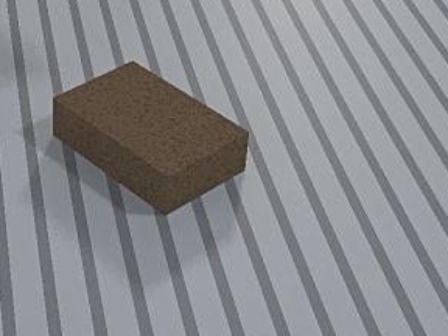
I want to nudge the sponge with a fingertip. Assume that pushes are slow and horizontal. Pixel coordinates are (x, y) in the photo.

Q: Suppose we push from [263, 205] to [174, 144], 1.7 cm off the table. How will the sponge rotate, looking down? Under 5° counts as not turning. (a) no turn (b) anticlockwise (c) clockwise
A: a
